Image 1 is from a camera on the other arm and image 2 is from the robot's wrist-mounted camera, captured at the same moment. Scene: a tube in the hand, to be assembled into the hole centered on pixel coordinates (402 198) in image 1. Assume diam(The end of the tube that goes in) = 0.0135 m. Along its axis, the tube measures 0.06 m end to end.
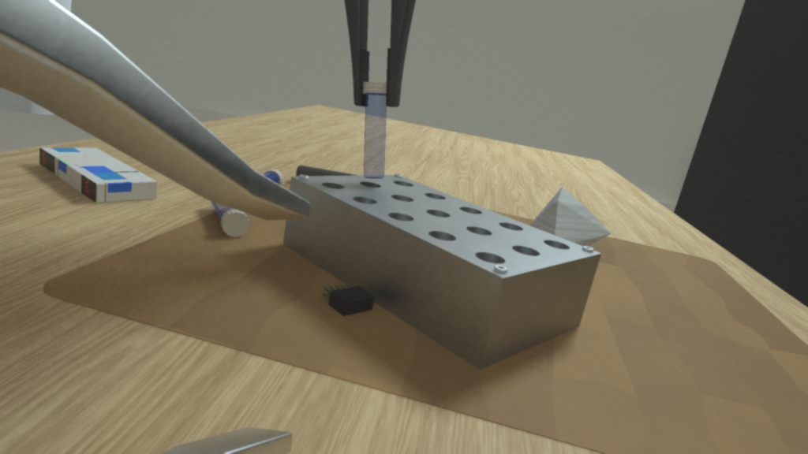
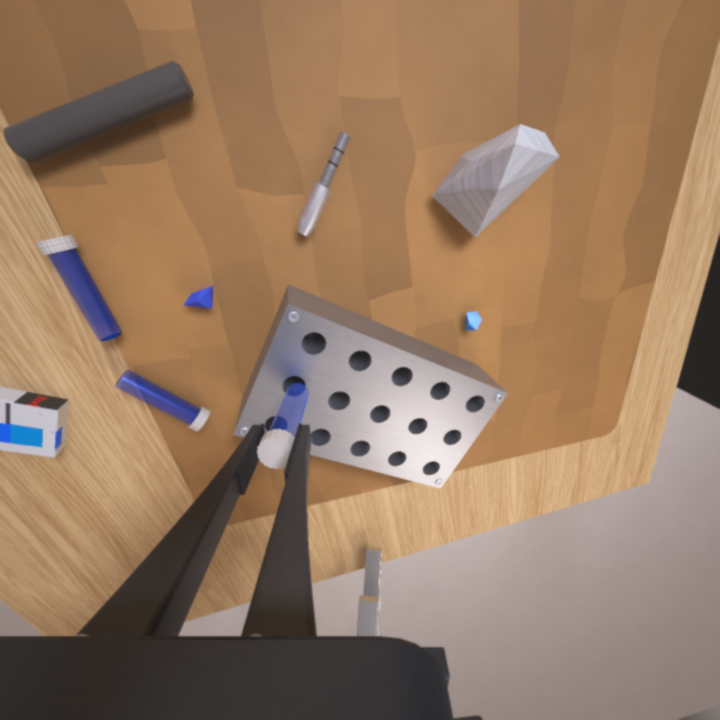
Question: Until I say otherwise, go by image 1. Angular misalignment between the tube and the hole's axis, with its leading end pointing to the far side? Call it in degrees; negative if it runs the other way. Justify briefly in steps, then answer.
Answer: If it were straight, the tube would be seen about 78° from end-on
It's seen about 86° from end-on
Its rear end leans 86 - 78 = 8° to the far side, so its leading end points to the near side
=> -8
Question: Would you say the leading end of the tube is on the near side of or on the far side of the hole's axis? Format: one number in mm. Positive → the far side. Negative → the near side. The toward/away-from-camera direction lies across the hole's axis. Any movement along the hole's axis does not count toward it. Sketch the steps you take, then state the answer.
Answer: Image 1: leading end at [373, 177], hole at [402, 198]
Image 2: leading end at [298, 392], hole at [339, 400]
Let g be the gap along the axis, d the offset away from image 1's camera, and s the offset to the right in image 1
s ≈ -19.9 mm
In image 1 it looks 9.6 mm out along the axis: 0.97 g + 0.23 d + 0.01 s = 9.6
In image 2 it looks -10.6 mm out along the axis: 0.55 g - 0.83 d - 0.14 s = -10.6
Solving: g = 5.4 mm, d = 19.7 mm
=> 19.7
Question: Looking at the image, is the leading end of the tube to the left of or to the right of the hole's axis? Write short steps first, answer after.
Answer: Leading end at [373, 177], hole at [402, 198]
Gap along the axis ≈ 5.3 mm
Pushed straight in, it lands at [372, 185]
Its miss has a component of 31.4 px left
Scale that way ≈ 1.58 px/mm
Offset = 31.4 / 1.58 = 19.9 mm
=> Left
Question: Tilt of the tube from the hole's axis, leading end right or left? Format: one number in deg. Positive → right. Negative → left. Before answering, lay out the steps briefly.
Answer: Leading end at [373, 177]
50 mm back along its center line: [376, 98]
If it were straight, that would be at [387, 100]
The difference has a component of 11.2 px left
At about 1.6 px/mm, that's 11.2 / 1.6 = 7.0 mm
Its rear end leans asin(7.0 / 50) = 8° that way, so its leading end points right
=> 8
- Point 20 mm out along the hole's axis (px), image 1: [408, 166]
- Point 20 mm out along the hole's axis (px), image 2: [343, 419]
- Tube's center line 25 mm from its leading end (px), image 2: [290, 413]
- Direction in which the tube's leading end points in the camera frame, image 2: [0.00, -0.37, 0.93]
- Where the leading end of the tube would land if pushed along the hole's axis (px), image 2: [298, 388]
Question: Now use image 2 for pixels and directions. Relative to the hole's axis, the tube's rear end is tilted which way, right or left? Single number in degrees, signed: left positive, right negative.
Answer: 10
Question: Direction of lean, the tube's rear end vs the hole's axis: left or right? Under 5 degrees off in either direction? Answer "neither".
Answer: Left
